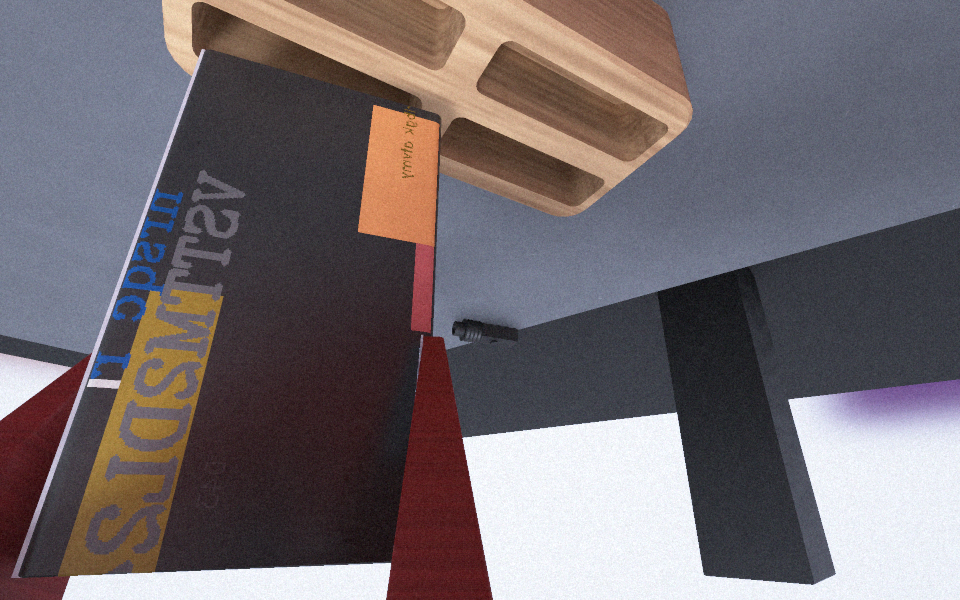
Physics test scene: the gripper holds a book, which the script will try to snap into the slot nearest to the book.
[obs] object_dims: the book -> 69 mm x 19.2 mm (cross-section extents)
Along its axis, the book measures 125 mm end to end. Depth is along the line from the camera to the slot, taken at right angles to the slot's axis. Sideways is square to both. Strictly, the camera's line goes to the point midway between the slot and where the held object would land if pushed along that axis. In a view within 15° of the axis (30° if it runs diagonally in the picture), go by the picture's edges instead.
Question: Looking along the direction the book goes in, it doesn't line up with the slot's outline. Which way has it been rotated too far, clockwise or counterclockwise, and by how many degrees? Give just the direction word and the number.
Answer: counterclockwise 8

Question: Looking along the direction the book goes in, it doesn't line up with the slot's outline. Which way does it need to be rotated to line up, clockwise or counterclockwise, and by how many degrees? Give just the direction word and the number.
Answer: clockwise 8

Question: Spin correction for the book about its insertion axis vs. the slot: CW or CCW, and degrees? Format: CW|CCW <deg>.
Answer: CW 8

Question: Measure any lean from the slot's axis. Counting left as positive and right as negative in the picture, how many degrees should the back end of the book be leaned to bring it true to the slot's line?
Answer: 2°

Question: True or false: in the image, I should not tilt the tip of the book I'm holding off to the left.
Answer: True

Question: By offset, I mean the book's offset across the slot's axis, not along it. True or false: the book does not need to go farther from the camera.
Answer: False

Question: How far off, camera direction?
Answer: 5 mm too close to the camera.

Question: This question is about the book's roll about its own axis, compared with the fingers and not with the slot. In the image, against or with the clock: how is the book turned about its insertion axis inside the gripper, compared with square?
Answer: with the clock

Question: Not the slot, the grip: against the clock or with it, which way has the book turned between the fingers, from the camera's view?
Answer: with

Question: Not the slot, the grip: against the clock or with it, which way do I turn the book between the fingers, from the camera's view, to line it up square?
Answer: against

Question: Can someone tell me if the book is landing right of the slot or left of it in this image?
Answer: It's landing right of it.
